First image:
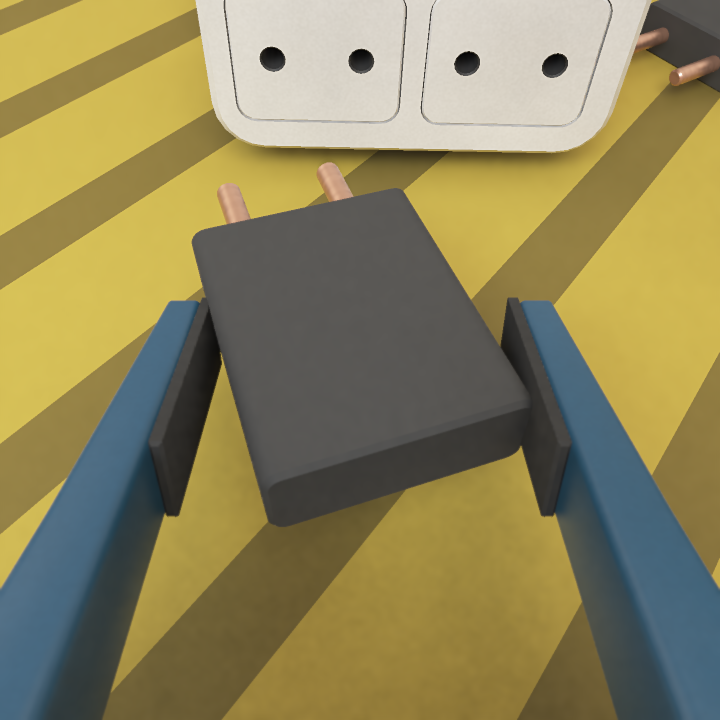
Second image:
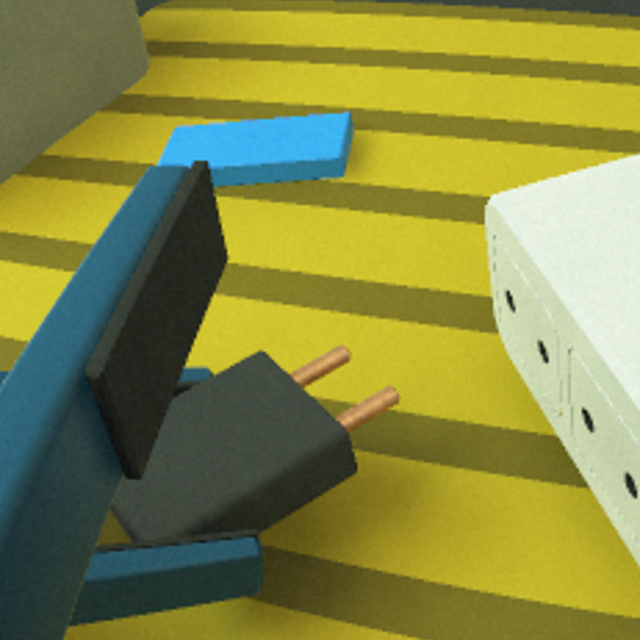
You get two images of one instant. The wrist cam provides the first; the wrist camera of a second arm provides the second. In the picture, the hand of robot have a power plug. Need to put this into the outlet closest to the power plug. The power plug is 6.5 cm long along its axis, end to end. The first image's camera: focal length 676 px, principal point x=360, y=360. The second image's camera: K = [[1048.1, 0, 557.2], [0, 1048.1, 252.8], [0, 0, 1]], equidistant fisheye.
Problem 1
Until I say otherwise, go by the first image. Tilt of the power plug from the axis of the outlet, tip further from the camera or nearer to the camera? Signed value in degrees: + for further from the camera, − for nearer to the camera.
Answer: +4

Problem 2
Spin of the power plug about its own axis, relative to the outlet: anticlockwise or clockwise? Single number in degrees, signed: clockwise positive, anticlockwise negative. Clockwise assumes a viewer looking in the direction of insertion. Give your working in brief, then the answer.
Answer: Across its tip, its midline runs from x=216, y=193 to x=337, y=168
Matched to the outlet, that would run from x=216, y=192 to x=337, y=170
So it's rolled about 1° anticlockwise
=> -1

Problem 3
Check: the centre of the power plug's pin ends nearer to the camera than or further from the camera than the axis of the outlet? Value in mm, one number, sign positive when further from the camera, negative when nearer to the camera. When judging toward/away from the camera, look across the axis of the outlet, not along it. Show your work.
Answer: The first image: tip at x=278, y=181, outlet at x=317, y=60
The second image: tip at x=370, y=372, outlet at x=526, y=325
Let g be the gap along the axis, d the offset away from the first image's camera, and s the offset to the right in the first image
s ≈ -5.3 mm
In the first image it looks 21.4 mm out along the axis: 0.47 g + 0.88 d + 0.03 s = 21.4
In the second image it looks 36.4 mm out along the axis: 0.97 g + 0.2 d - 0.16 s = 36.4
Solving: g = 35.5 mm, d = 5.5 mm
=> +5.5

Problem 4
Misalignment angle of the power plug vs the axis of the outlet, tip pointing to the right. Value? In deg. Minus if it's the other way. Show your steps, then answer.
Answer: Tip at x=278, y=181
50 mm back along its center line: x=366, y=383
If it were straight, that would be at x=251, y=400
The difference has a component of 112.6 px to the right
At about 7.05 px/mm, that's 112.6 / 7.05 = 16.0 mm
Its rear end leans asin(16.0 / 50) = 19° that way, so its tip points to the left
=> -19
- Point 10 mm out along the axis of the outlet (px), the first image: x=315, y=85
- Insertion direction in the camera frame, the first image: [0.00, -0.78, 0.62]
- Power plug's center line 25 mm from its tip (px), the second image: x=277, y=426
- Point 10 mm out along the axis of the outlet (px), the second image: x=484, y=339
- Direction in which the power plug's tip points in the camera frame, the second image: [0.73, -0.43, 0.53]
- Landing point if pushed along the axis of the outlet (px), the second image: x=517, y=325
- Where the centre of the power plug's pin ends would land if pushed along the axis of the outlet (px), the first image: x=290, y=80

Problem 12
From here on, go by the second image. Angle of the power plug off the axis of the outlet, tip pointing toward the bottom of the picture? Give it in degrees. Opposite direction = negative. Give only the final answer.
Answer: -12

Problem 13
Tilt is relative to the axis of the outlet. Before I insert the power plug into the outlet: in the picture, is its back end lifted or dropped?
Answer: Dropped
